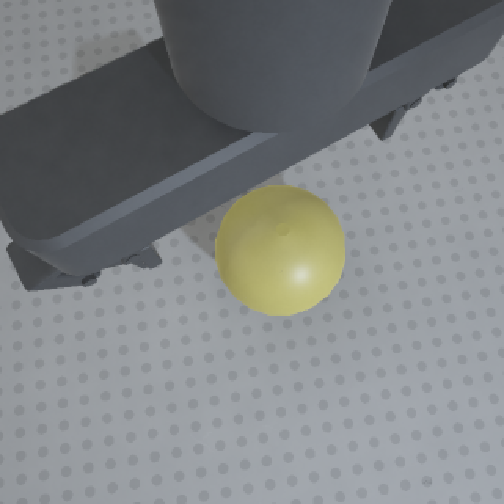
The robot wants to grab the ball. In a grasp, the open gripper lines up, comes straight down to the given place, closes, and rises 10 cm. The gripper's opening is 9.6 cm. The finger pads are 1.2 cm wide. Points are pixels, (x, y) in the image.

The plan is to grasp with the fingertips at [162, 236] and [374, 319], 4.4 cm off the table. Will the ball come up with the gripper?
No.
